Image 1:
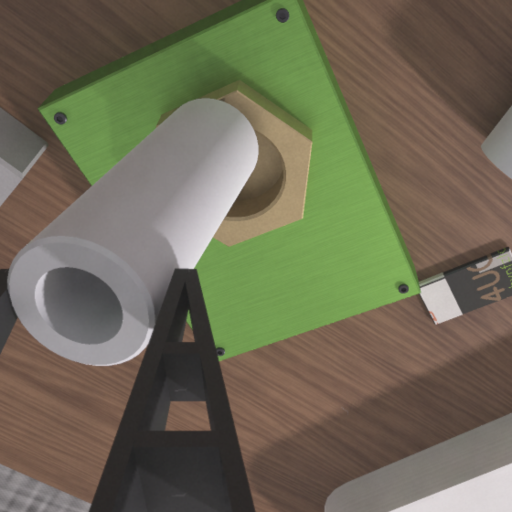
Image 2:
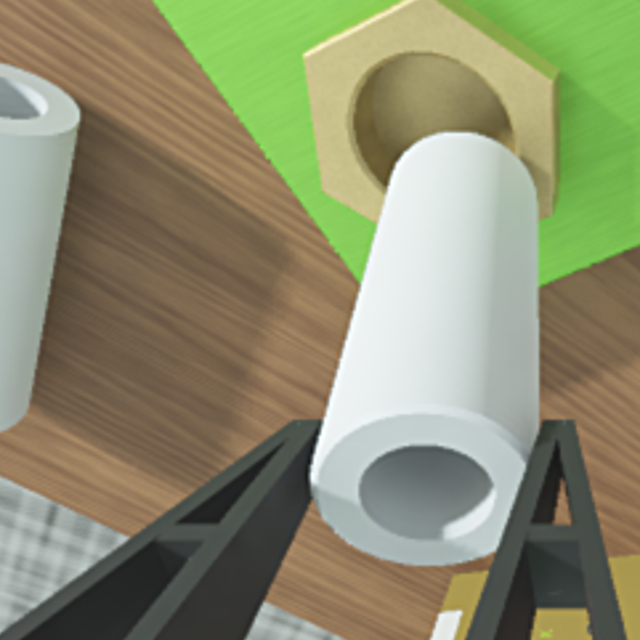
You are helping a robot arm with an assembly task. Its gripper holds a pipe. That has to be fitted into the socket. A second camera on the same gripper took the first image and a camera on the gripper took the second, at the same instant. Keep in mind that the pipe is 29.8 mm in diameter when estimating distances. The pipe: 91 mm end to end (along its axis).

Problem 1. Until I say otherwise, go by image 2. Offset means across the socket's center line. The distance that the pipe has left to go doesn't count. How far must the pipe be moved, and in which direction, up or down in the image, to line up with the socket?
11.8 mm up
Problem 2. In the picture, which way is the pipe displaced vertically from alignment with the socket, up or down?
Down
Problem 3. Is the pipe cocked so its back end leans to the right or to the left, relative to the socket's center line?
right
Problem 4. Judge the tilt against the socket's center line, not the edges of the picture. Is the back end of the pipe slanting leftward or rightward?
It slants rightward.
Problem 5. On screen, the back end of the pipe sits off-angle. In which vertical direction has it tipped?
Down
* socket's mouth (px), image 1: (232, 174)
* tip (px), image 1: (211, 145)
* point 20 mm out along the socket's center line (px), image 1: (226, 205)
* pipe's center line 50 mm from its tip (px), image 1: (154, 215)
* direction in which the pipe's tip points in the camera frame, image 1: [0.16, -0.49, 0.85]
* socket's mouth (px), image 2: (433, 139)
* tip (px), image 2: (465, 200)
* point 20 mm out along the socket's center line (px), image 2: (406, 173)
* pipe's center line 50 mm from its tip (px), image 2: (448, 330)
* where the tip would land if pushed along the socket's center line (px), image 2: (469, 194)
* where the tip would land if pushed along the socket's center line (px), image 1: (212, 140)
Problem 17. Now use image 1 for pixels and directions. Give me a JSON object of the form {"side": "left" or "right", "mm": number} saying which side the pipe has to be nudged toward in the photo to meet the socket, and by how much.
{"side": "right", "mm": 8.6}
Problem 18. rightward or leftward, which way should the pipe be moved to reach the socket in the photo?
rightward
